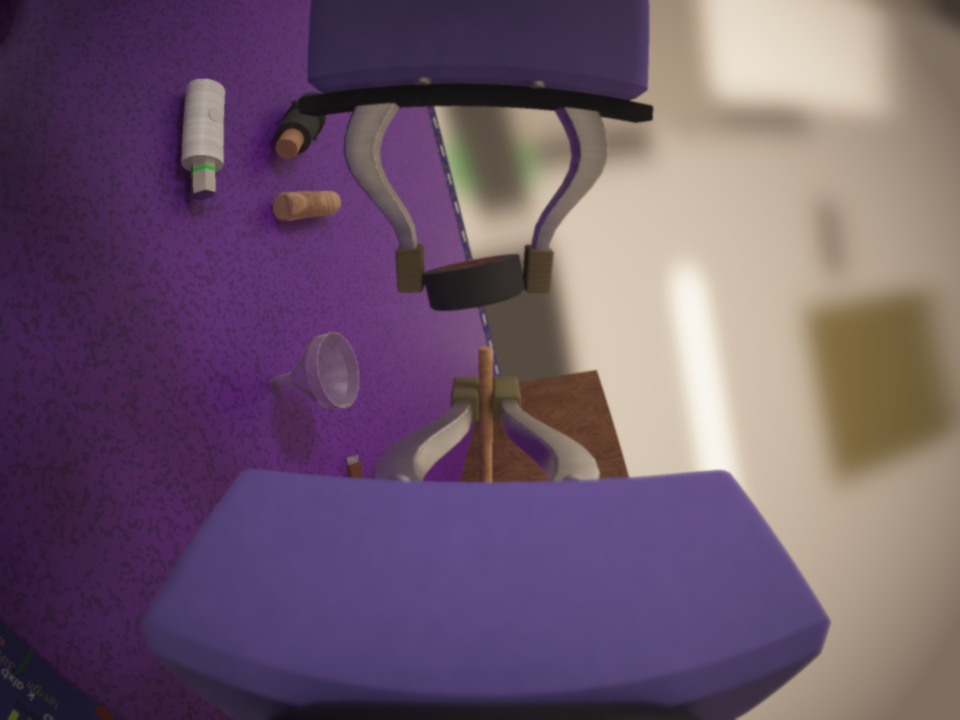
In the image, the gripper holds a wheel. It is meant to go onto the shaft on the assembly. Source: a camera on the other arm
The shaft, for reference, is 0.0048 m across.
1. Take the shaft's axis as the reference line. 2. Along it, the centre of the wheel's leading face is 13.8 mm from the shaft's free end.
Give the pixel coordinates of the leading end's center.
[477, 298]

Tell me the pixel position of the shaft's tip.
[485, 348]

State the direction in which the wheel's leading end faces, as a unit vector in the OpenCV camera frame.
[0.19, 0.92, 0.33]

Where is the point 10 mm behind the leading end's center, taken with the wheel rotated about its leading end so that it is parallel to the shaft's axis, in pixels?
[477, 272]

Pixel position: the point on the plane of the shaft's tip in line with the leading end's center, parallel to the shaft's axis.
[477, 334]

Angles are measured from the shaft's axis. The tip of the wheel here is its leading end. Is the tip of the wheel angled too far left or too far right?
Too far right

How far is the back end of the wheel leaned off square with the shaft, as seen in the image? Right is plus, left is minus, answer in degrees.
-11°

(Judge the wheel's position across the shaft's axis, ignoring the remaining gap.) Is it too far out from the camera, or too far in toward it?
Too far out from the camera, 19.7 mm.

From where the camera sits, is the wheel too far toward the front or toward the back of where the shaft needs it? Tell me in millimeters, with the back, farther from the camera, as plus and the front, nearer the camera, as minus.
+19.7 mm
